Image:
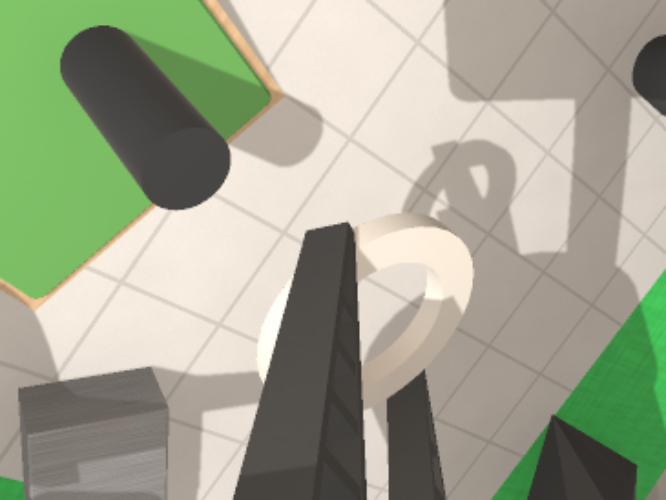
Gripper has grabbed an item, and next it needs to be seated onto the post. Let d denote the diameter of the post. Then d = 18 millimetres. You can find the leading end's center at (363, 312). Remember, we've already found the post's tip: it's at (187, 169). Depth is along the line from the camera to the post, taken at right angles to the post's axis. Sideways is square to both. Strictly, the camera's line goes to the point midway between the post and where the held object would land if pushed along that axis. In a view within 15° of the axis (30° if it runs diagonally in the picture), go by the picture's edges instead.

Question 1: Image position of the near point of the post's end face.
(161, 140)
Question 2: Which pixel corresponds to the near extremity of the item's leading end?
(314, 252)
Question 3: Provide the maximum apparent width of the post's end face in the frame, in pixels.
96
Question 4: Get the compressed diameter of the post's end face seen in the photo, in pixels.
75
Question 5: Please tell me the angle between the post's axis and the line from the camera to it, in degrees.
40
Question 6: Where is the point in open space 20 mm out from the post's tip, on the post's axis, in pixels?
(235, 228)
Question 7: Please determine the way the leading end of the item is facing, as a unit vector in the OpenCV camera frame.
[-0.55, -0.54, 0.63]
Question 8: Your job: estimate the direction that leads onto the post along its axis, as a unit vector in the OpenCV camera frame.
[-0.55, -0.54, 0.63]
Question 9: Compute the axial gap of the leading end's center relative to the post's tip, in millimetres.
44
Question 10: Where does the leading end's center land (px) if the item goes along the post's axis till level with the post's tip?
(242, 177)
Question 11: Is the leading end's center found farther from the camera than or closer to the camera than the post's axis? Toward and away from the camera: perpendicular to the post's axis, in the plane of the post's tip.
farther
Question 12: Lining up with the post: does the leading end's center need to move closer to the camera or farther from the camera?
closer
